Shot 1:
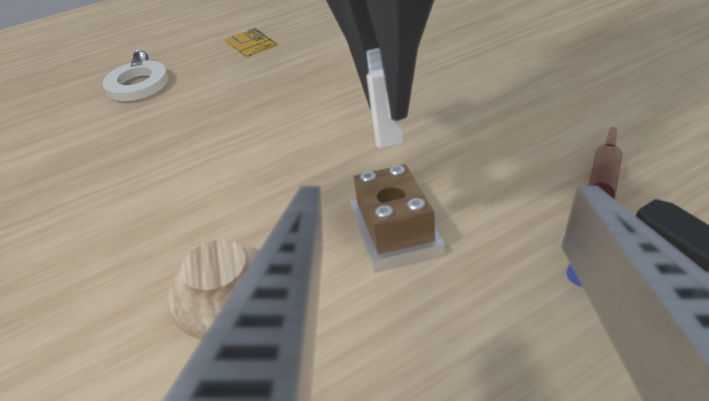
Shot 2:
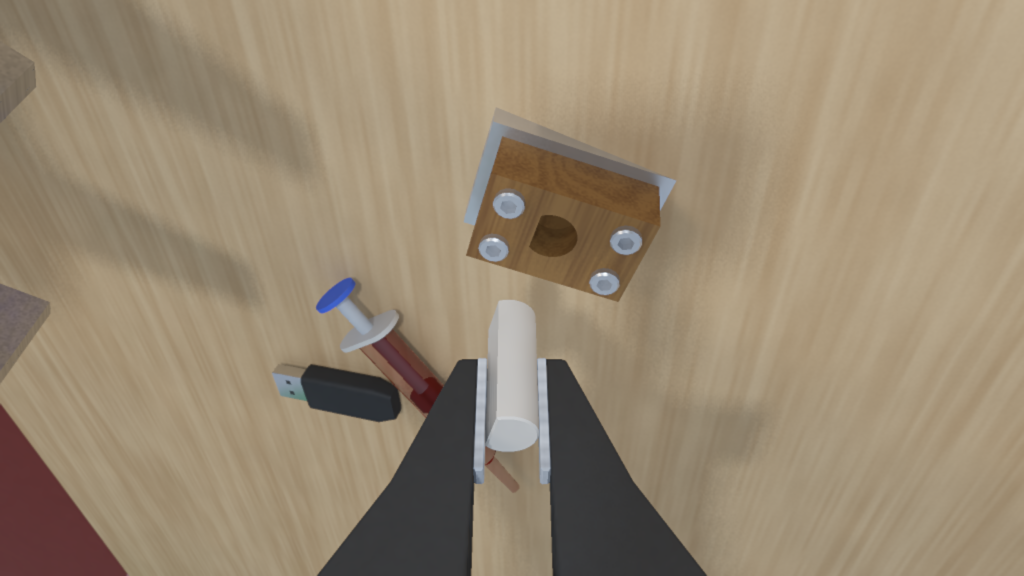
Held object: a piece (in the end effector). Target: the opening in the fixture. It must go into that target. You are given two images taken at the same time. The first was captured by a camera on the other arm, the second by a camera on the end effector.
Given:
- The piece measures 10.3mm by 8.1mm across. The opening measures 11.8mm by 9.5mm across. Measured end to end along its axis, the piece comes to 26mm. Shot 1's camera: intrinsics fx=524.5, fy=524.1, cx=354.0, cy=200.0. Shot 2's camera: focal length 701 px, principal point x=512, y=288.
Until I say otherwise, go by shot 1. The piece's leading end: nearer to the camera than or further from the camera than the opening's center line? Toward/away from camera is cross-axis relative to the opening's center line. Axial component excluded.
nearer

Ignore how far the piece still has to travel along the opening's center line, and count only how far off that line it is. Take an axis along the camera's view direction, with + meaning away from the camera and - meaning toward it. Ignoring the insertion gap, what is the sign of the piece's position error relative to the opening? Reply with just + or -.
-

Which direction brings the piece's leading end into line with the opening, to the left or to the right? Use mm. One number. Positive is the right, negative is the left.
-1.4

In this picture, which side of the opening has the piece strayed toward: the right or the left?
It has strayed toward the right.

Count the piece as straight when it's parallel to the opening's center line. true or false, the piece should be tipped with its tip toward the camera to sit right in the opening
false

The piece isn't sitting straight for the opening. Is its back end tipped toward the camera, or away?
Away
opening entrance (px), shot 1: x=391, y=195
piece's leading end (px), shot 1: x=390, y=143
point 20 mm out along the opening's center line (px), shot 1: x=387, y=153
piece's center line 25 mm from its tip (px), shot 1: x=381, y=76
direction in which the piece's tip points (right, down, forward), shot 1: [0.14, 0.88, 0.45]
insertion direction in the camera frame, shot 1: [0.11, 0.81, 0.58]
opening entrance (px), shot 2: x=550, y=236
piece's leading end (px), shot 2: x=508, y=317
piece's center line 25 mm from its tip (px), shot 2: x=508, y=428
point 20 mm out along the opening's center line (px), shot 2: x=540, y=299
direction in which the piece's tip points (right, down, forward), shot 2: [0.00, -0.71, 0.70]
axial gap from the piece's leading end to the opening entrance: 27.2 mm
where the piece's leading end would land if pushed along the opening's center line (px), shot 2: x=526, y=229
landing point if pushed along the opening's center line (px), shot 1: x=395, y=203
